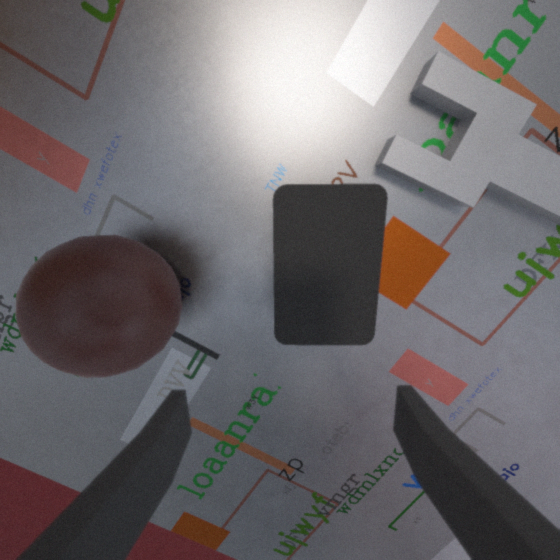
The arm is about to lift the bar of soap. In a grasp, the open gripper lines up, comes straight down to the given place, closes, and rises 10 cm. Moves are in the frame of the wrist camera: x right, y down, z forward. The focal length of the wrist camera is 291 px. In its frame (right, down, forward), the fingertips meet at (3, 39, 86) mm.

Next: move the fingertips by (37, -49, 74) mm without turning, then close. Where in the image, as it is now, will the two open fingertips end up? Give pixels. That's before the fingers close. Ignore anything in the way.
(297, 263) and (408, 260)

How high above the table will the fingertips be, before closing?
5 mm

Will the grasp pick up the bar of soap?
No.

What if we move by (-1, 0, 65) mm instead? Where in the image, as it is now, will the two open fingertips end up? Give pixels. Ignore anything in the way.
(225, 355) and (343, 353)
